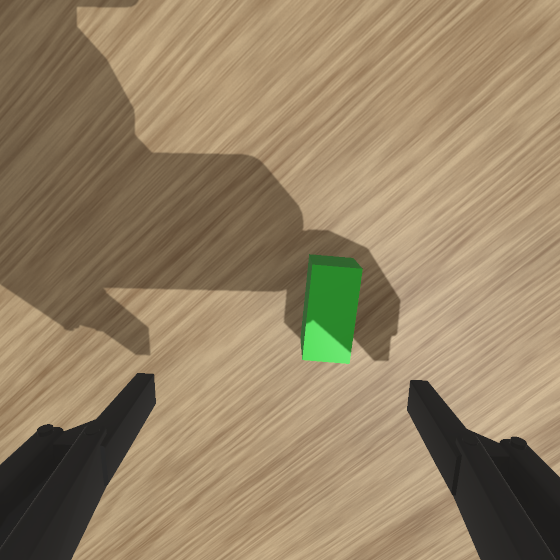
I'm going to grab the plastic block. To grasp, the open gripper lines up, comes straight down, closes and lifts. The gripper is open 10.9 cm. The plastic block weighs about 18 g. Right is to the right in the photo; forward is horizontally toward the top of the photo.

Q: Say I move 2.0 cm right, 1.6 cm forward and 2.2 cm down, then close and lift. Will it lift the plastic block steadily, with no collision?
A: Yes.
